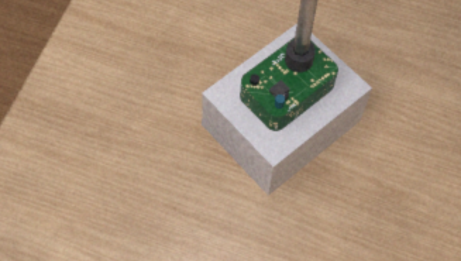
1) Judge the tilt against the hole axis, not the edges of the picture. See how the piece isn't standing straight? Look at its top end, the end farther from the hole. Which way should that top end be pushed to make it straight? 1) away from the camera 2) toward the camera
2
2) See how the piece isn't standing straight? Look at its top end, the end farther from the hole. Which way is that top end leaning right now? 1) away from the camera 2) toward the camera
1
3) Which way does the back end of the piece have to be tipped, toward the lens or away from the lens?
Toward the lens
